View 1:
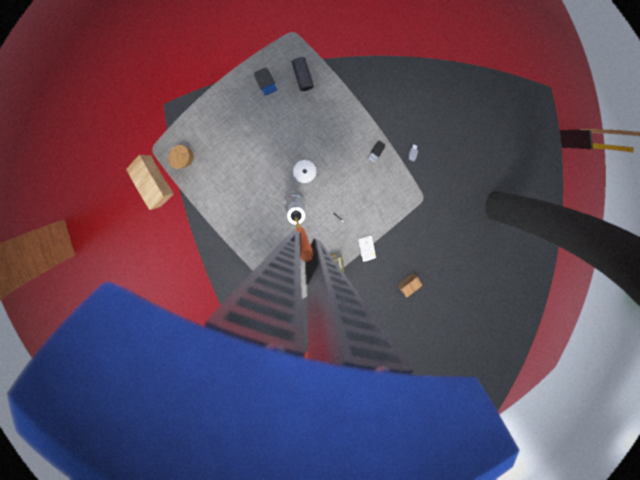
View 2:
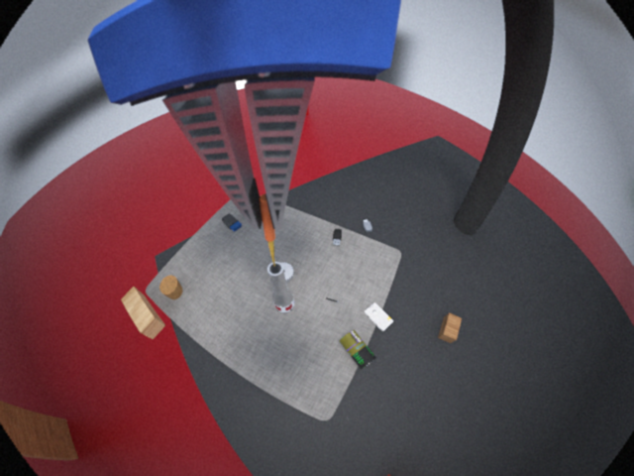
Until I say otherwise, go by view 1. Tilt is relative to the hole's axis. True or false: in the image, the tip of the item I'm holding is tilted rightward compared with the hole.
False
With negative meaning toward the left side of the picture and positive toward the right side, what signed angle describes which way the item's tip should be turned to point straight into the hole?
+2°
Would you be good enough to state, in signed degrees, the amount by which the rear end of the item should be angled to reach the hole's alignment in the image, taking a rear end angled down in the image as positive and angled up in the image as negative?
-4°
